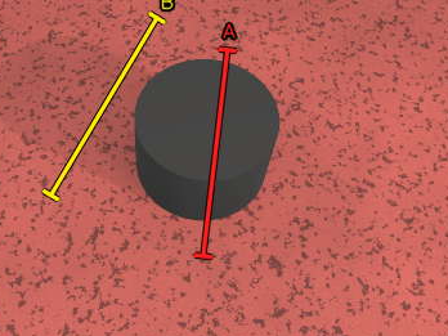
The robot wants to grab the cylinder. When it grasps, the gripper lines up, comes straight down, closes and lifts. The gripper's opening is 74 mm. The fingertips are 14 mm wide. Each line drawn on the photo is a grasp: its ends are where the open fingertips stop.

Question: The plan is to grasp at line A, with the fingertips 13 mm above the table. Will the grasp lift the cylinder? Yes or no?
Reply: Yes
